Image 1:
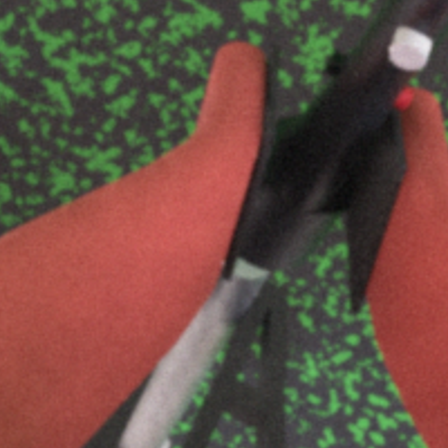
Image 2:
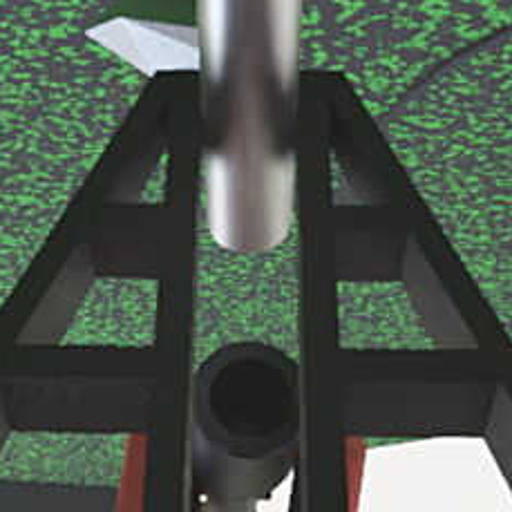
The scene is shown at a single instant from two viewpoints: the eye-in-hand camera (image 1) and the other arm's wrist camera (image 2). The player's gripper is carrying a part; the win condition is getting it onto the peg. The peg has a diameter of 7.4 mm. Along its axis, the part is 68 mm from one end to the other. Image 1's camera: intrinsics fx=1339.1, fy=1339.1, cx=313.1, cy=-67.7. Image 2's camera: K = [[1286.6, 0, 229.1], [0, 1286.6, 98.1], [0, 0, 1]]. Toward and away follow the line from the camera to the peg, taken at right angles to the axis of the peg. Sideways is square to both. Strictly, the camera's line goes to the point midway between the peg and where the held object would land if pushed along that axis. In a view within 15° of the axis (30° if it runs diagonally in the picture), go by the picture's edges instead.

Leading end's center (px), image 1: [266, 224]
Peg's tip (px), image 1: [247, 251]
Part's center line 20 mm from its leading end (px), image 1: [337, 126]
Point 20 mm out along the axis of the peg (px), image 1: [293, 170]
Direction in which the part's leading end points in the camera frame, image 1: [-0.38, 0.64, 0.67]
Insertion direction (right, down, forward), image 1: [-0.30, 0.63, 0.71]
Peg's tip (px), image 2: [248, 216]
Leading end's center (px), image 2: [250, 397]
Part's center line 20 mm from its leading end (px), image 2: [237, 465]
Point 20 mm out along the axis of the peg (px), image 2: [248, 324]
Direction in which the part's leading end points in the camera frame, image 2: [0.06, -0.56, -0.83]
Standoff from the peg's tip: 20 mm
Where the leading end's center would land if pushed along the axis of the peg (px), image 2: [251, 296]
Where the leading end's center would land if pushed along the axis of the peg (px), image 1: [221, 302]

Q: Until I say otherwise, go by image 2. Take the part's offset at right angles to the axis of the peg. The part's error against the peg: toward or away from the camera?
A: Toward

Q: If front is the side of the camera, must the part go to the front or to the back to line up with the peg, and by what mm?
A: To the back, 8 mm.

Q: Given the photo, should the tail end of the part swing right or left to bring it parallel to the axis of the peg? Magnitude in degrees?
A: 4 deg right

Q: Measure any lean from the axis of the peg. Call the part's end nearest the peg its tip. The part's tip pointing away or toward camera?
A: toward

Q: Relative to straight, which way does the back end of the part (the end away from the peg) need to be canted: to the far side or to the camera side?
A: Camera side
